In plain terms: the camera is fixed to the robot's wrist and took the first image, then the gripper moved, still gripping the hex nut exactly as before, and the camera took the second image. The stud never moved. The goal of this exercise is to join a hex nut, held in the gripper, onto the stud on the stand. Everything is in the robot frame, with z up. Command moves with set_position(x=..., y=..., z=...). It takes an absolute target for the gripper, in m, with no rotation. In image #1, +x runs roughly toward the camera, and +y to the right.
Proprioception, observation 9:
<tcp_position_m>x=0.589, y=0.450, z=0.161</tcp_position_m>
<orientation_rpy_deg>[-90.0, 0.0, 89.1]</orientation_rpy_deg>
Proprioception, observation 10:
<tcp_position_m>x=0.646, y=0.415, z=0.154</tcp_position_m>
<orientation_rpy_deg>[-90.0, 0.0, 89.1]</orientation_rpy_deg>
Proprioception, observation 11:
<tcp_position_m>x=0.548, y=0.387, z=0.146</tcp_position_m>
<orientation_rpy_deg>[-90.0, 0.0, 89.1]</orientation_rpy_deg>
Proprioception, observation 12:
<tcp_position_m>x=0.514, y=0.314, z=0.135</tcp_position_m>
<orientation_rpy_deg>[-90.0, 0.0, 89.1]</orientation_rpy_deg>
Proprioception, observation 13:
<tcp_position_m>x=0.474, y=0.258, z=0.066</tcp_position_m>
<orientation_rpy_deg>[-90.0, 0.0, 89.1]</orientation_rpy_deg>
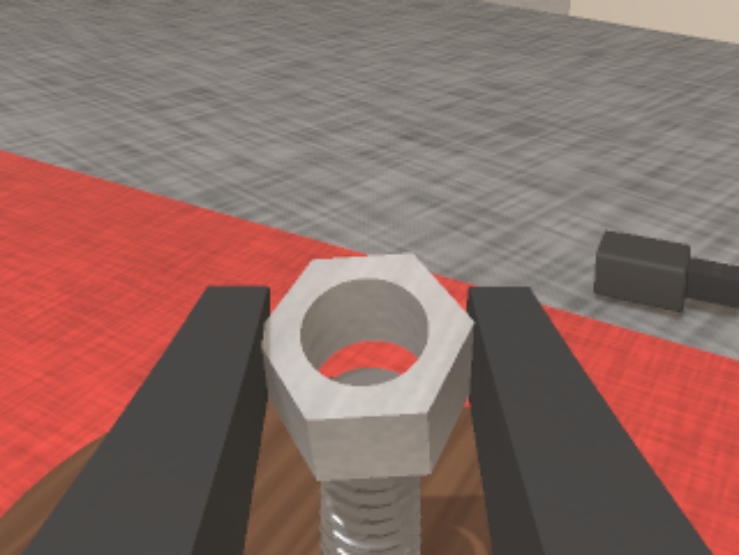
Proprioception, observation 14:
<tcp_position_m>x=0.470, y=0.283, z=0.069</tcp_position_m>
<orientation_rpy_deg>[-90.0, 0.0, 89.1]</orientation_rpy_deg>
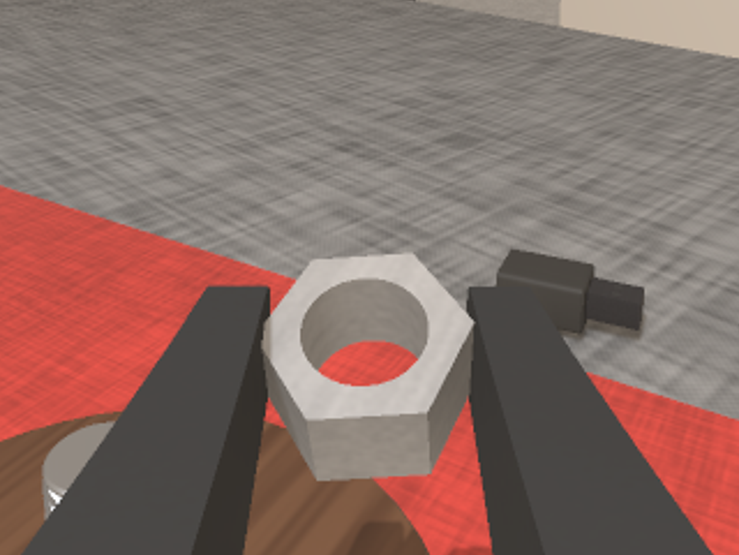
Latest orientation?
[-90.0, 0.0, 89.1]

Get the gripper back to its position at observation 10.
set_position(x=0.646, y=0.415, z=0.154)

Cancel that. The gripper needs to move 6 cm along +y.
set_position(x=0.470, y=0.343, z=0.069)
